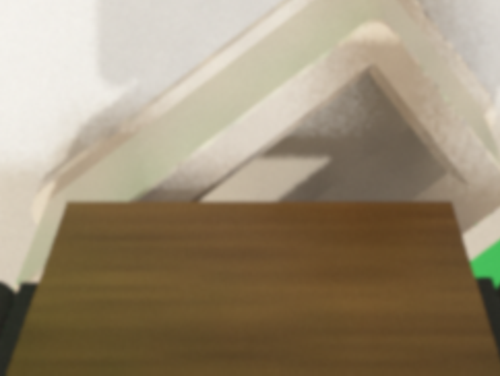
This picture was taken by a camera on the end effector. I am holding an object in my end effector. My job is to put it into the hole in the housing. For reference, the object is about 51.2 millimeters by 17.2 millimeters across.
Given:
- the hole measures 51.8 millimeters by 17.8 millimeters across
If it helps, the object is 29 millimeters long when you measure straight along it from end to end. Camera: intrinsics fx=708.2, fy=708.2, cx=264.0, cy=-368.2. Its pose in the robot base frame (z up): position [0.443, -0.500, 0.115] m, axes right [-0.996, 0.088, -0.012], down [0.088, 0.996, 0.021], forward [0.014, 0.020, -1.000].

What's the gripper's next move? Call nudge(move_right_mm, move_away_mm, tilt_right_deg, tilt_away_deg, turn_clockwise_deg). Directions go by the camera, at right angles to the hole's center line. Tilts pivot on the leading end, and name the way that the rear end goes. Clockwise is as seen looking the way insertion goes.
nudge(0.1, -0.1, 0, 0, -37)
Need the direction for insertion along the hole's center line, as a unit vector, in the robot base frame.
[0.00, 0.00, -1.00]
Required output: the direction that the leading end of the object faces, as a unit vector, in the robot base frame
[0.00, 0.00, -1.00]
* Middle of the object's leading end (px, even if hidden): (259, 258)
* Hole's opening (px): (260, 246)
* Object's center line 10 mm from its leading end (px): (258, 333)
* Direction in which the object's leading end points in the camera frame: [0.01, -0.02, 1.00]
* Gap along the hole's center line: 1.7 mm
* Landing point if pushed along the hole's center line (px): (259, 247)
